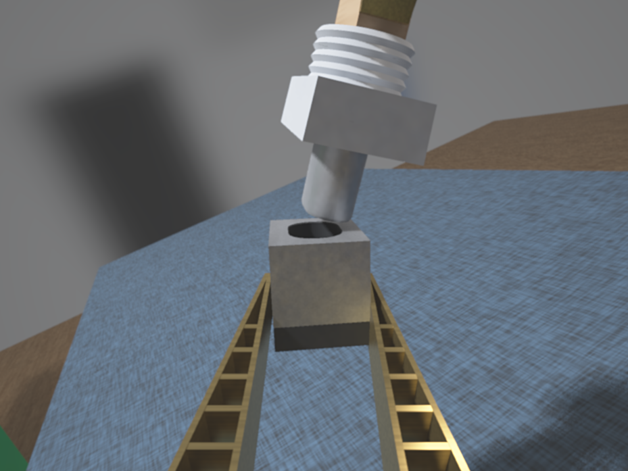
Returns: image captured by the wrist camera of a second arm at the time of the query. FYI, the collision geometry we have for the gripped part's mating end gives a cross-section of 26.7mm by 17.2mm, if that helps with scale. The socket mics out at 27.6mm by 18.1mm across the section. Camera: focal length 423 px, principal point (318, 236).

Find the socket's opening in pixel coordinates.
(314, 229)

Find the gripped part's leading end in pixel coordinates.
(325, 211)

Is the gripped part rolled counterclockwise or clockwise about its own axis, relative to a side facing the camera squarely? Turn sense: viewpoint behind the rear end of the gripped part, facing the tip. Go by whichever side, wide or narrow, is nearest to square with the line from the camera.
Counterclockwise

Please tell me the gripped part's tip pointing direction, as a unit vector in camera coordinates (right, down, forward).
[-0.22, 0.93, 0.30]

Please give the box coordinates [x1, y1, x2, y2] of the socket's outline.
[288, 221, 341, 238]

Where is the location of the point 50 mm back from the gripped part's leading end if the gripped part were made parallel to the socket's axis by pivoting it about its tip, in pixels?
(321, 68)

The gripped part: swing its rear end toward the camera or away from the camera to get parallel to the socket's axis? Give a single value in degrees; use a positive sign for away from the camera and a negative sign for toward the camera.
5

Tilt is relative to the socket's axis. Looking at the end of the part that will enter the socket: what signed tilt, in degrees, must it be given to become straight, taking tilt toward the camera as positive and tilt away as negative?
5°

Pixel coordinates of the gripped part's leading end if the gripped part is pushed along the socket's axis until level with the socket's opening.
(325, 224)

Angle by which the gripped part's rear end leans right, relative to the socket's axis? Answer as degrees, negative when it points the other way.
14

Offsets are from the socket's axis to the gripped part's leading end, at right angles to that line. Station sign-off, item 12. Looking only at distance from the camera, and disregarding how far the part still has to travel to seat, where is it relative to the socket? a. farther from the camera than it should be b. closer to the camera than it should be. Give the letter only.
a

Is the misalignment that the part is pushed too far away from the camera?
Yes

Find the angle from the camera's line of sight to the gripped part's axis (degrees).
76°

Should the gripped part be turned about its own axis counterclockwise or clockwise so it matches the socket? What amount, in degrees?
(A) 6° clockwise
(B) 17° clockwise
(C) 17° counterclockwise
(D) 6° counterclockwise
A

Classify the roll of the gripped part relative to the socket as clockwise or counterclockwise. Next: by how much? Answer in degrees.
Counterclockwise, 6°

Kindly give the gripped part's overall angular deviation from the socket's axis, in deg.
15°
